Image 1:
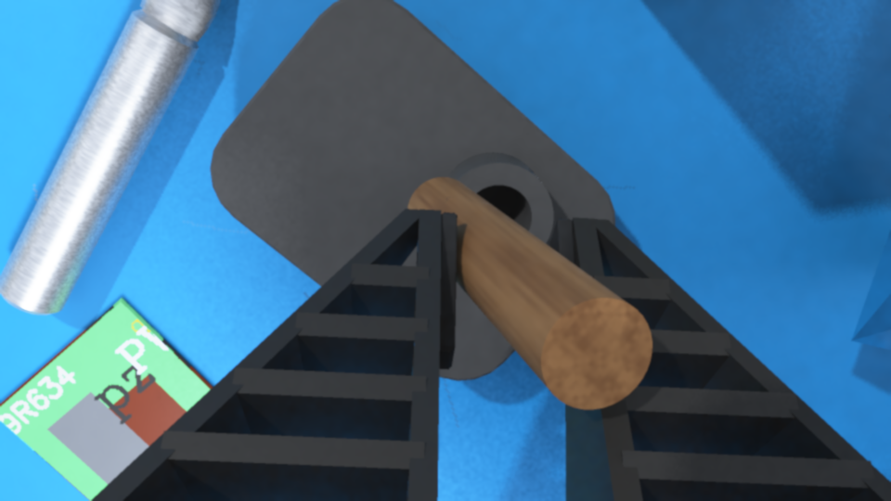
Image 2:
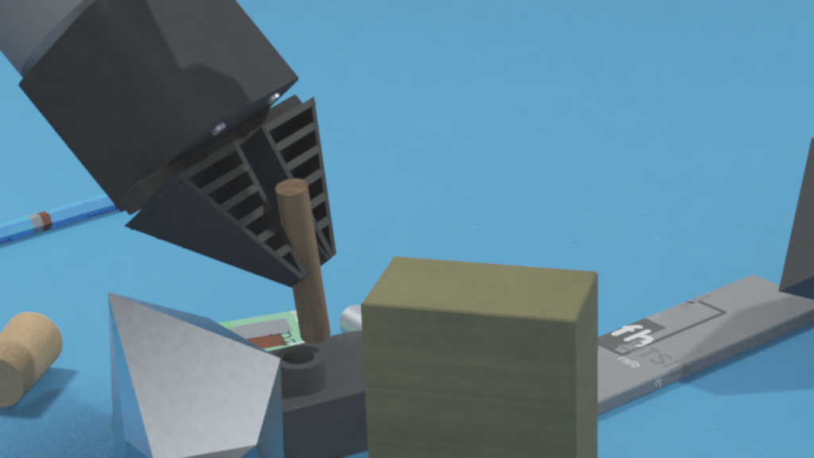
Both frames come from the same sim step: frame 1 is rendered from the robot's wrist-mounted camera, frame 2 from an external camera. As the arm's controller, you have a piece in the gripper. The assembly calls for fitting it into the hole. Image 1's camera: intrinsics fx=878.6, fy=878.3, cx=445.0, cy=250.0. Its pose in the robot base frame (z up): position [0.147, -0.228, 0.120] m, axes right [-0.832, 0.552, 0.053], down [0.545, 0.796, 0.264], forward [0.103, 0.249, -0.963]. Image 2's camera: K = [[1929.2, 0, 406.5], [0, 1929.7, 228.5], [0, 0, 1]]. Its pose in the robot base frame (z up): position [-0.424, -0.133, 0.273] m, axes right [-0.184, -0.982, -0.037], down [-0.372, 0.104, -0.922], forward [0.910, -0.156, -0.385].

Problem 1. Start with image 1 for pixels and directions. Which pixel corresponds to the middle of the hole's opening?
(498, 218)
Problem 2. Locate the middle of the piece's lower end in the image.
(441, 211)
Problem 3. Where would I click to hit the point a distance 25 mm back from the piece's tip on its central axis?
(489, 255)
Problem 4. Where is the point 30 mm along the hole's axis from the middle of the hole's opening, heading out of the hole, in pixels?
(525, 274)
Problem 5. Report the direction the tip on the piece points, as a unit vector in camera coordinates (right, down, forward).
[-0.24, -0.26, 0.94]
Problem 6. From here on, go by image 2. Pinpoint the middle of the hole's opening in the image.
(298, 357)
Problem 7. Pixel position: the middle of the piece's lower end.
(315, 334)
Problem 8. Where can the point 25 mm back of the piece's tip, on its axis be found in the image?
(305, 272)
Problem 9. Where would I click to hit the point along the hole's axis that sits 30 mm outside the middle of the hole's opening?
(293, 274)
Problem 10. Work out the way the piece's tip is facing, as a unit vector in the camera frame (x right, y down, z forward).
[0.11, 0.84, 0.53]
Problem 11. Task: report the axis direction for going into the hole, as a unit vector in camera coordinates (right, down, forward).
[0.04, 0.92, 0.38]
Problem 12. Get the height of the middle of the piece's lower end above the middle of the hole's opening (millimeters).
4.6
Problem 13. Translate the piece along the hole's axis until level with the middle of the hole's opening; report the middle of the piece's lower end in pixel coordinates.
(316, 346)
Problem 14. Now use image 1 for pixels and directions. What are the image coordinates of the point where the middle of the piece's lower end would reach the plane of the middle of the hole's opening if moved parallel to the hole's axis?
(440, 204)
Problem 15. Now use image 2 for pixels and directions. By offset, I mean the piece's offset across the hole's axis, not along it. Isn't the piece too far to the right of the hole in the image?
Yes
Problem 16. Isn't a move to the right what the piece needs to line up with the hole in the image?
No
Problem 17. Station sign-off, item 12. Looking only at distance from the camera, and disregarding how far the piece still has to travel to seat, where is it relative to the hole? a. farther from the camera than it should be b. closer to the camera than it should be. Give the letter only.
a
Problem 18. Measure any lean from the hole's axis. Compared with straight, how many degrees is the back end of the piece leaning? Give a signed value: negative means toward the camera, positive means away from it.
-10°
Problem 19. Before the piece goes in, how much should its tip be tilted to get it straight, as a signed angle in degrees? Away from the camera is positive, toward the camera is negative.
-10°
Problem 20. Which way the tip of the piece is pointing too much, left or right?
It points too much to the right.
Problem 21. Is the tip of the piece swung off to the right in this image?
Yes.
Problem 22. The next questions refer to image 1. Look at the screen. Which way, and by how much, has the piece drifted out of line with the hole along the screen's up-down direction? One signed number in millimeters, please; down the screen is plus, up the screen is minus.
-2.3 mm
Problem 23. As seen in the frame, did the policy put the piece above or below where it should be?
Above
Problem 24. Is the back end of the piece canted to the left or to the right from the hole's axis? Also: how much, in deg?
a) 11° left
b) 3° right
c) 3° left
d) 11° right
d
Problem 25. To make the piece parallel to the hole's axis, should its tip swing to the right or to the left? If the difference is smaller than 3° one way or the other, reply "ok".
Right
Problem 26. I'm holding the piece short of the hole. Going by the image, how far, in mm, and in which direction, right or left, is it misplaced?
9.0 mm, left
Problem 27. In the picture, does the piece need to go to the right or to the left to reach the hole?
It needs to go to the right.
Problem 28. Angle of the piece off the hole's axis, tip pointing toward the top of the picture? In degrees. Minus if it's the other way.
0
